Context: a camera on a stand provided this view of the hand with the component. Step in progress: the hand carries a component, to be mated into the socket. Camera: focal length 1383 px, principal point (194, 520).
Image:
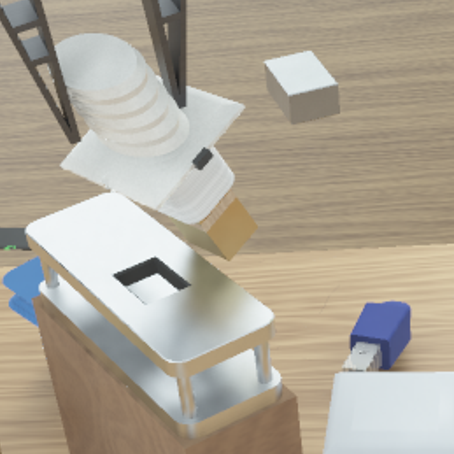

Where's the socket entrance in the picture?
(150, 280)
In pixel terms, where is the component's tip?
(224, 236)
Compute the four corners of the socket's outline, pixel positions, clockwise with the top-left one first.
(114, 275), (154, 257), (188, 285), (146, 303)
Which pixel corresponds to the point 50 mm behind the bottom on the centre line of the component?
(146, 134)
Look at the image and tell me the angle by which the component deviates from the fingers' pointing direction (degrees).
21.7°
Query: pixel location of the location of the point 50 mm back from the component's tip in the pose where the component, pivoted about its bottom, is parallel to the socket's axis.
(205, 97)
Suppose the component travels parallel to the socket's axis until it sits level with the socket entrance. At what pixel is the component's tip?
(225, 246)
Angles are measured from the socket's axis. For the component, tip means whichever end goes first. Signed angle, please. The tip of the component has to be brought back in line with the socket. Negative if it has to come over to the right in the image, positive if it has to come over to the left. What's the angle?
23.7°
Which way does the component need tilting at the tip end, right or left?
Left
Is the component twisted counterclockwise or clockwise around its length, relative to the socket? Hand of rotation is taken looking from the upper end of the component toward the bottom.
counterclockwise
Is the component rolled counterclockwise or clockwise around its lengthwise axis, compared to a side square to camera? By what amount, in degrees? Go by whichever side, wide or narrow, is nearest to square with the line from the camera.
counterclockwise, 18.3°
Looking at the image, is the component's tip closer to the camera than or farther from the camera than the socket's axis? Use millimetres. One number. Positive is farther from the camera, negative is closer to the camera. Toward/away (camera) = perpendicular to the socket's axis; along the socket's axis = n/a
13.5
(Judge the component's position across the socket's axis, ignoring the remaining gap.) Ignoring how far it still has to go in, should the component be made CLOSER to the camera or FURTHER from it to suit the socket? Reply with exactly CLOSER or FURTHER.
CLOSER
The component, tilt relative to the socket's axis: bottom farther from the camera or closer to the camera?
farther
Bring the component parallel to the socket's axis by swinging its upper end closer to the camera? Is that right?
no
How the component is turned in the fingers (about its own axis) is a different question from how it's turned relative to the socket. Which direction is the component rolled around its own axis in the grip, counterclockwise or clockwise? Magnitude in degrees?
counterclockwise, 23.7°
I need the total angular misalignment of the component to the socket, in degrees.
25.9°
